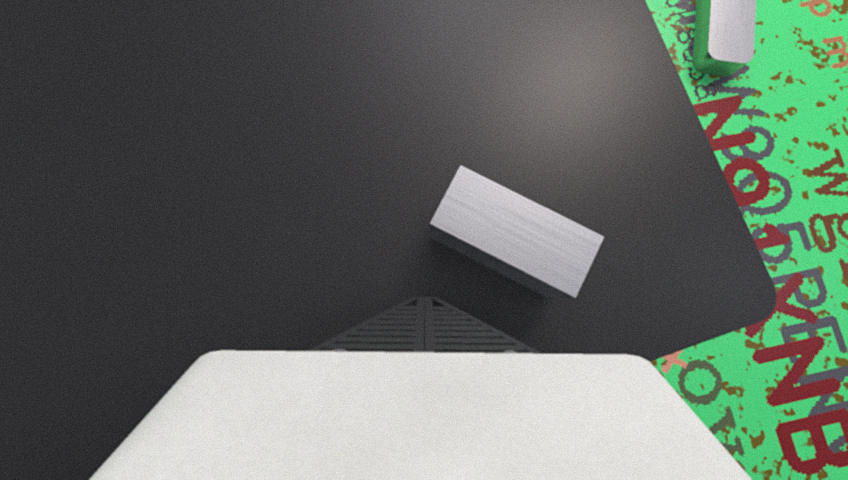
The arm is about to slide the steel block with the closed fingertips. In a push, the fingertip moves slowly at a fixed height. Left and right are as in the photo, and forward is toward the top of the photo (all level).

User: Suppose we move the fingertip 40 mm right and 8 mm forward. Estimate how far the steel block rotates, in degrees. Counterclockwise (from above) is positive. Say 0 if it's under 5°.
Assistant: 12
